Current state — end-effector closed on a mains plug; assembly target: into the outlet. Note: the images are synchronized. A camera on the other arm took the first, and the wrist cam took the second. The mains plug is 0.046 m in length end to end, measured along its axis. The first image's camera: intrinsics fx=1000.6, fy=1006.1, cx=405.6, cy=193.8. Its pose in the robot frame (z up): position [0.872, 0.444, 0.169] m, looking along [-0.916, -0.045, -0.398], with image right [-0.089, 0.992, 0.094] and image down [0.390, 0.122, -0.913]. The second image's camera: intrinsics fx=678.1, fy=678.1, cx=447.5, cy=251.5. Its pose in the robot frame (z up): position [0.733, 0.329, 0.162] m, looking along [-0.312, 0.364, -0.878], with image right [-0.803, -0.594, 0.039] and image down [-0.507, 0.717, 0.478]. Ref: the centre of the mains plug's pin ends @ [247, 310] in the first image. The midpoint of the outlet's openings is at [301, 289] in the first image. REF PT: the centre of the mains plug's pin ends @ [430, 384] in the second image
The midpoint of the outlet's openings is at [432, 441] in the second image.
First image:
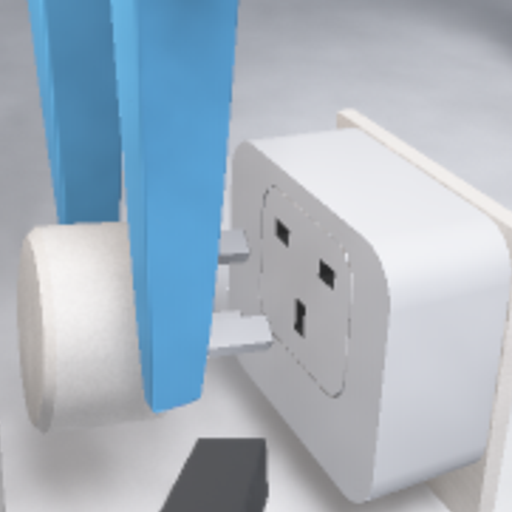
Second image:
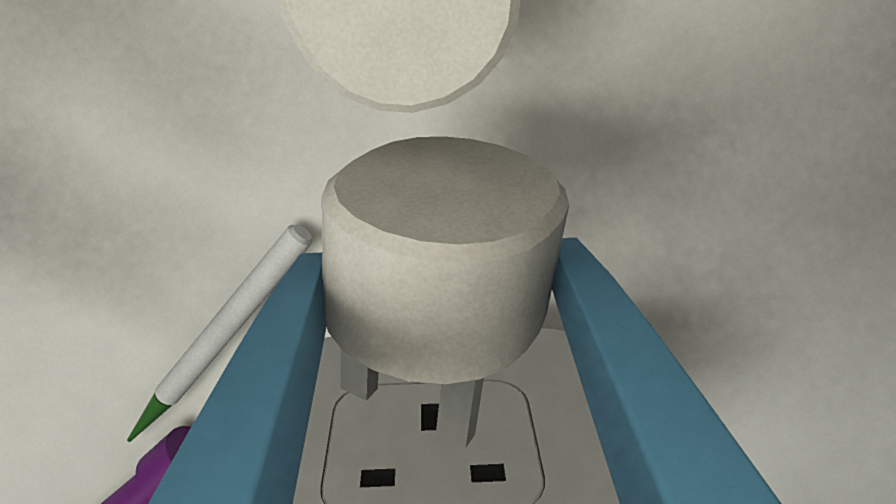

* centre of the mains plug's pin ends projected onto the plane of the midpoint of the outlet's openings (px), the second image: [432, 433]
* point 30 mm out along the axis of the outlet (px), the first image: [176, 316]
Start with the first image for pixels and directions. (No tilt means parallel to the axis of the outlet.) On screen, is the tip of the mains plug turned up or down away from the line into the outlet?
down
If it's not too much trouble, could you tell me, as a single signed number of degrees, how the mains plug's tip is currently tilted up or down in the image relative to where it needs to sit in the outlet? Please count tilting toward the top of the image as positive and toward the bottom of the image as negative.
-6°
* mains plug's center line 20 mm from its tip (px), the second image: [437, 306]
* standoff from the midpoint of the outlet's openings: 13.5 mm
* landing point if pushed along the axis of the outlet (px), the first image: [300, 298]
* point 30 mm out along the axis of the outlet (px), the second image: [427, 324]
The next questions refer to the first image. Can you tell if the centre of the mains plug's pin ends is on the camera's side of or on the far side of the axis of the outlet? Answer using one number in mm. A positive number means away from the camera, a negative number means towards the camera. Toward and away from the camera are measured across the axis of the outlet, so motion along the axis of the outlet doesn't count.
1.3
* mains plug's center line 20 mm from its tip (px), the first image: [158, 318]
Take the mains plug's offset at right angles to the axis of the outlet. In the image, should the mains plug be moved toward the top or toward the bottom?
Top
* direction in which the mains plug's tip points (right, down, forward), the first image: [0.88, -0.04, 0.47]
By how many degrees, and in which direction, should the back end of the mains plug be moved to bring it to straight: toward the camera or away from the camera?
3°, toward the camera
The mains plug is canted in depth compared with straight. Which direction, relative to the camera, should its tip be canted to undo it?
Away from the camera
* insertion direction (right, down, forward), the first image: [0.84, -0.14, 0.52]
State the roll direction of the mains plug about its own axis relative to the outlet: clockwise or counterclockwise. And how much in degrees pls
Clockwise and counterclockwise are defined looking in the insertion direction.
31 deg clockwise
